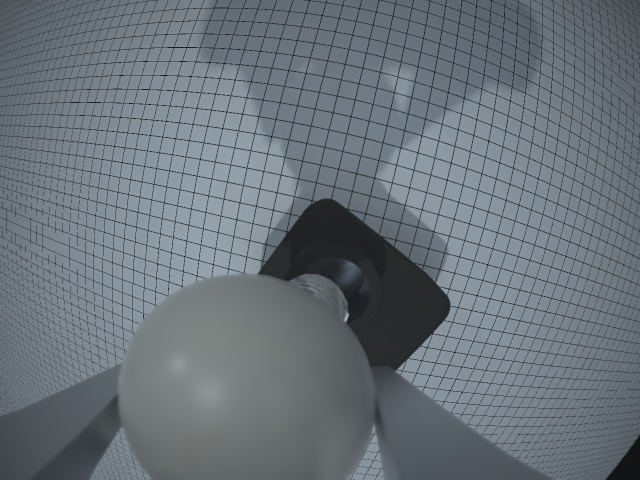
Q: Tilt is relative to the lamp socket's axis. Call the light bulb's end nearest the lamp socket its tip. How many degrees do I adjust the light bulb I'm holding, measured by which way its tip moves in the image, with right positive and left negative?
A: -8°

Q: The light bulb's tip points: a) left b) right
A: b

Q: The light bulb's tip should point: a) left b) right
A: a

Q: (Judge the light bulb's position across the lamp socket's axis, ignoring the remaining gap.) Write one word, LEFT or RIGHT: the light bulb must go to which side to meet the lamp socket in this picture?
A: RIGHT

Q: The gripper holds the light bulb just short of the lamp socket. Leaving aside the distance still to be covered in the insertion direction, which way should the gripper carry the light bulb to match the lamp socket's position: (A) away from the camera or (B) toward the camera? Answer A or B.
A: B

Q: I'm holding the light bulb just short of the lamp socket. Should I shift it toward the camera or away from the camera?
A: I should shift it toward the camera.

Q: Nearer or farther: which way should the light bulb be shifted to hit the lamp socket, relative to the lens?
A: Nearer
